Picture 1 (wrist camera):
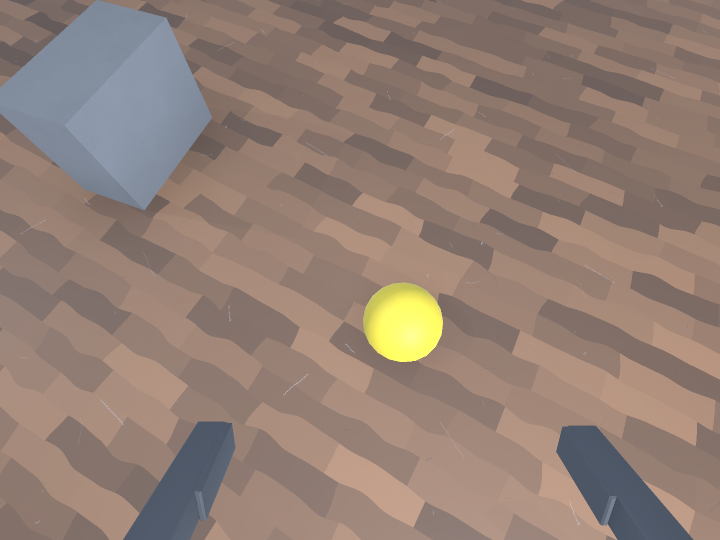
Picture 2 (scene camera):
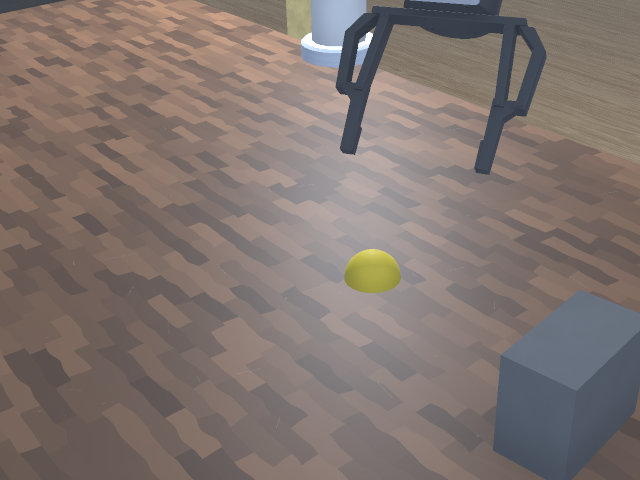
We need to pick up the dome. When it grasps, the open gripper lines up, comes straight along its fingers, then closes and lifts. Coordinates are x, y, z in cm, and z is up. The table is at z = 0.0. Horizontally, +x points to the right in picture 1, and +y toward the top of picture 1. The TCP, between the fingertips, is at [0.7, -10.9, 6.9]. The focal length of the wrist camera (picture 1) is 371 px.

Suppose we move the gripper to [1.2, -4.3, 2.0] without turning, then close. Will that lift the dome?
No

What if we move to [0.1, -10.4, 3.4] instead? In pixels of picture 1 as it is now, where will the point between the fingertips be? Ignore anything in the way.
[372, 419]
